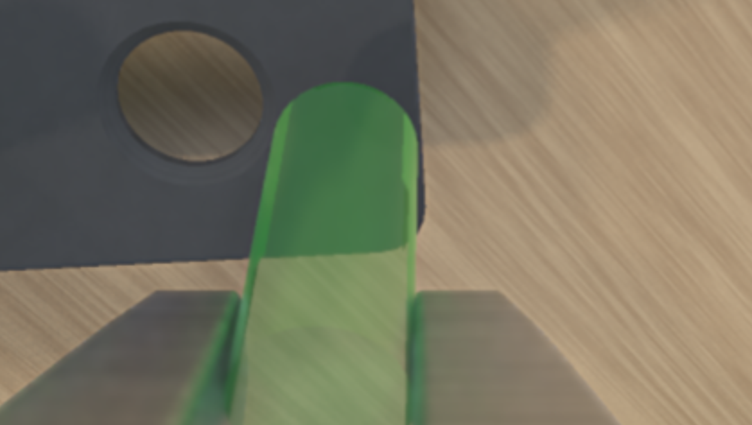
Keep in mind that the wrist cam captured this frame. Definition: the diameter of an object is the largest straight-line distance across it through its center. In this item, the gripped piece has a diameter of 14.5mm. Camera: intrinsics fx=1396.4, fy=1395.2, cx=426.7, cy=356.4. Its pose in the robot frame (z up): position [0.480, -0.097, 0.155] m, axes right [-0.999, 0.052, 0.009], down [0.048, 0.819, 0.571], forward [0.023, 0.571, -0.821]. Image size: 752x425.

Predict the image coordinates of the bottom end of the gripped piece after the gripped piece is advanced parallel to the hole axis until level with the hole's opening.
(348, 111)

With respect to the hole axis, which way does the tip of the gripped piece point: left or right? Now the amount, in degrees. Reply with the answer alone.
0 degrees

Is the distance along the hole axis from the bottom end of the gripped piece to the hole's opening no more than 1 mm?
No

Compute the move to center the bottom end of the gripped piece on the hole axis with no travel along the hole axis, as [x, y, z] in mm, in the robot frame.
[16.9, -1.5, 0.0]

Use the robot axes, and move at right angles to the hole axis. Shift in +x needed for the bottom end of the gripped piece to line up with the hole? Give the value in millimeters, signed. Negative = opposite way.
17

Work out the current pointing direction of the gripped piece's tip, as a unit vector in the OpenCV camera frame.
[0.00, -0.58, 0.81]

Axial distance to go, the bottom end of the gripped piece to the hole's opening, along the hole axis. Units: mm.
8 mm

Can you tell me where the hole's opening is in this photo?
(187, 106)

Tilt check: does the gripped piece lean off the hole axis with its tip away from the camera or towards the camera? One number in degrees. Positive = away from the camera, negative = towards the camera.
-1

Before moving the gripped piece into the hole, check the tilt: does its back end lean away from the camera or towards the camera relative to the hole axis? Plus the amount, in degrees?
Away, 1 degree

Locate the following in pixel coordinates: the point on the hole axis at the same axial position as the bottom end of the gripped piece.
(177, 139)

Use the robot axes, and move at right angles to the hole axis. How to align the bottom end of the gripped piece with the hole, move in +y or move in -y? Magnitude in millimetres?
-y, 1 mm

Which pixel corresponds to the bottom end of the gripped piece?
(345, 144)

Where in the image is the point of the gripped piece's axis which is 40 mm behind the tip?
(321, 381)

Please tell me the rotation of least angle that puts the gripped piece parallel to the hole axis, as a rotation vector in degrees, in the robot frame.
[1, -1, 0]

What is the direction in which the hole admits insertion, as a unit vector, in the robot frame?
[0.00, 0.00, -1.00]

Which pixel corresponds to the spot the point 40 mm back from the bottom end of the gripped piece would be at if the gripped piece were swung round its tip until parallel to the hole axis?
(325, 374)
